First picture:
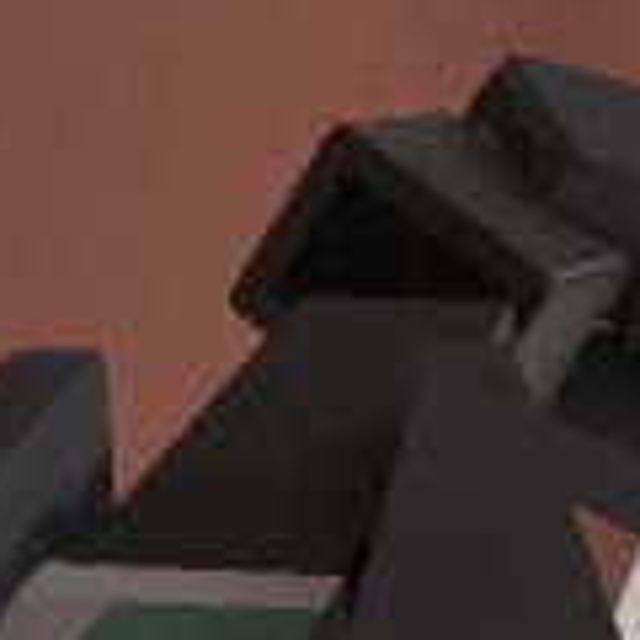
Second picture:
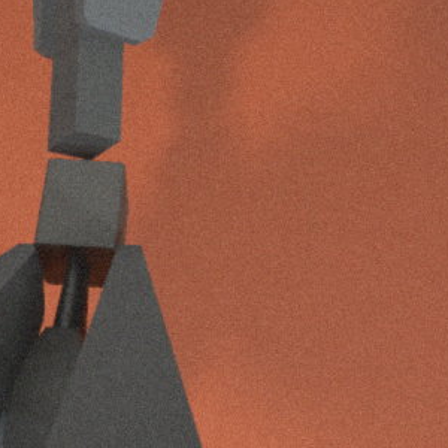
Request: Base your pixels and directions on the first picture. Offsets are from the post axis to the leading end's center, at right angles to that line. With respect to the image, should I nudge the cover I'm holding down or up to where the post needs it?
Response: down
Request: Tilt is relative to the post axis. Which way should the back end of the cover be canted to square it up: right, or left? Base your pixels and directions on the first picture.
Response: It should be canted left.
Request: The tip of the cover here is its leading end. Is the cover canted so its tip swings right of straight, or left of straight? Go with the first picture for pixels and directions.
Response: Left
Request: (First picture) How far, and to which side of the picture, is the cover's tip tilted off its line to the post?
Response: 9° to the left
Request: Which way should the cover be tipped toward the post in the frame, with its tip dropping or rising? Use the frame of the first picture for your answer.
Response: dropping
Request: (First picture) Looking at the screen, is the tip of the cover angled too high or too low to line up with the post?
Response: Too high
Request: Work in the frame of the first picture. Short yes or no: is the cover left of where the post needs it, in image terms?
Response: Yes
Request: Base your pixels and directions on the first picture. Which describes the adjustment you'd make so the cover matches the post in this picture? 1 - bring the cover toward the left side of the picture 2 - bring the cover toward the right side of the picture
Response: 2
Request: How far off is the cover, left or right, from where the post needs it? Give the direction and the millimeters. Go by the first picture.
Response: 3.2 mm left
